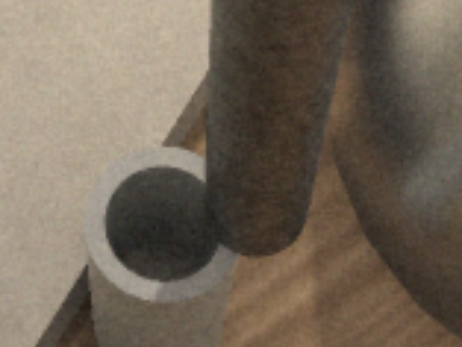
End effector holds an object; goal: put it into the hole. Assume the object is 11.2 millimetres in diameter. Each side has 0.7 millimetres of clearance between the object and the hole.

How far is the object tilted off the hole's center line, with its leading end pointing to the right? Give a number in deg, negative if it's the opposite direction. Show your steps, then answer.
Leading end at (255, 206)
30 mm back along its center line: (272, 68)
If it were straight, that would be at (283, 85)
The difference has a component of 13.2 px to the left
At about 11.58 px/mm, that's 13.2 / 11.58 = 1.1 mm
Its tail end leans asin(1.1 / 30) = 2° that way, so its leading end points to the right
Answer: 2

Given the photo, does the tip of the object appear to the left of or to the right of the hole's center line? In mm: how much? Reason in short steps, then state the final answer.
Leading end at (255, 206), hole at (163, 223)
Gap along the axis ≈ 1.7 mm
Pushed straight in, it lands at (254, 212)
Its miss has a component of 88.0 px to the right
Scale that way ≈ 9.34 px/mm
Offset = 88.0 / 9.34 = 9.4 mm
Answer: right, 9.4 mm

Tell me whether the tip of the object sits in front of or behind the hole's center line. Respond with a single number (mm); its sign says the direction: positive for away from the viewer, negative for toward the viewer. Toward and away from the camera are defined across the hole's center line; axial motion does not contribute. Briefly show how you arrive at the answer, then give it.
Leading end at (255, 206), hole at (163, 223)
Gap along the axis ≈ 1.7 mm
Pushed straight in, it lands at (254, 212)
Its miss has a component of 25.9 px away from the viewer
Scale that way ≈ 9.1 px/mm
Offset = 25.9 / 9.1 = 2.8 mm
Answer: 2.8

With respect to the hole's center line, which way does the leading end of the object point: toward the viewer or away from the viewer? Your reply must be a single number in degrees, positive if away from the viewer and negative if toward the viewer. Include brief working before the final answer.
If it were straight, the object would be seen about 20° from end-on
It's seen about 23° from end-on
Its tail end leans 23 - 20 = 3° away from the viewer, so its leading end points toward the viewer
Answer: -3
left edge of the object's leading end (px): (203, 199)
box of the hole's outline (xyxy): [104, 166, 222, 281]
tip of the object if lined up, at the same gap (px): (164, 218)
